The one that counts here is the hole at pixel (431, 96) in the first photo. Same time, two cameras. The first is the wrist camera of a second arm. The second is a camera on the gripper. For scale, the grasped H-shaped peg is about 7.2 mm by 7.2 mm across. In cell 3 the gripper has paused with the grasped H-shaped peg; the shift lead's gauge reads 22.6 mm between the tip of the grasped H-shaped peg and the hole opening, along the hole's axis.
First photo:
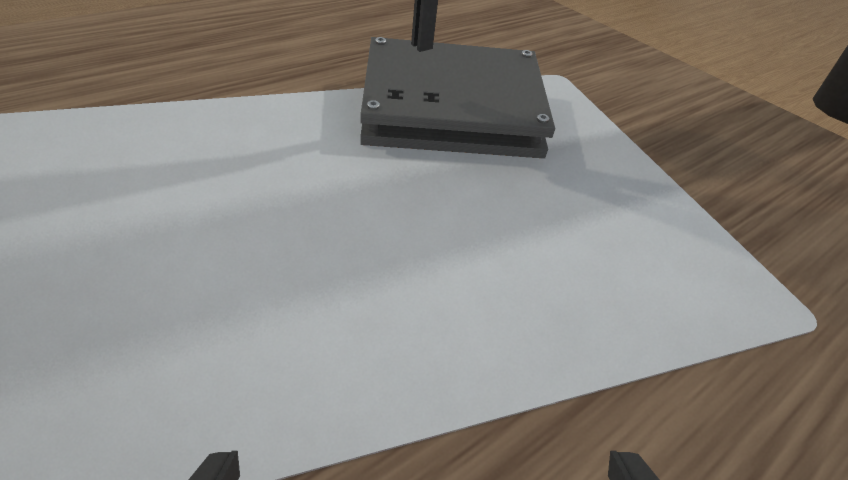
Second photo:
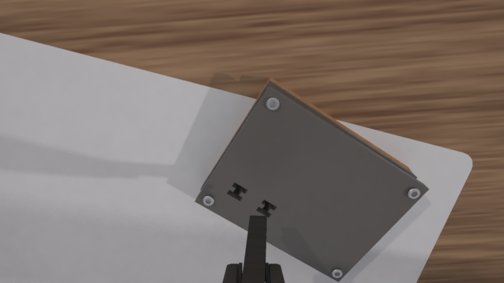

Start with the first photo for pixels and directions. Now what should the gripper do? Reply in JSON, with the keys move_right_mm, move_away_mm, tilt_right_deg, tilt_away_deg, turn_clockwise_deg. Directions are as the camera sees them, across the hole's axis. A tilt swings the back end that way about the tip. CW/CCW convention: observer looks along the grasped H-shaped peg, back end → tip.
{"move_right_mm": 6.9, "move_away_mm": -4.4, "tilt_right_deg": 0, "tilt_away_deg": 0, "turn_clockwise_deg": 32}

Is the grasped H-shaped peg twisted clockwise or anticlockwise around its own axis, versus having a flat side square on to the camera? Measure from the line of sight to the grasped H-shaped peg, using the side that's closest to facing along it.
anticlockwise
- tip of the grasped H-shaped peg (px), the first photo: [421, 46]
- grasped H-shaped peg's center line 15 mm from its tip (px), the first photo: [424, 14]
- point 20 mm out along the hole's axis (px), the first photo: [435, 58]
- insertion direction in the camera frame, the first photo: [-0.09, 0.65, 0.75]
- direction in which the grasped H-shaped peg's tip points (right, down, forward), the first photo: [-0.09, 0.65, 0.75]
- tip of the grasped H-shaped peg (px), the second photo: [258, 222]
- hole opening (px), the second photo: [266, 209]
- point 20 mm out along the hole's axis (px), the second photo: [265, 234]
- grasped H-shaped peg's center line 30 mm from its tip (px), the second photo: [254, 276]
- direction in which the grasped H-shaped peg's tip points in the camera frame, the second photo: [0.06, -0.34, 0.94]
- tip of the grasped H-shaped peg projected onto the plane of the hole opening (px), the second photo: [260, 195]
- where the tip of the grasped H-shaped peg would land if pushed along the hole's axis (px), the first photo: [417, 90]
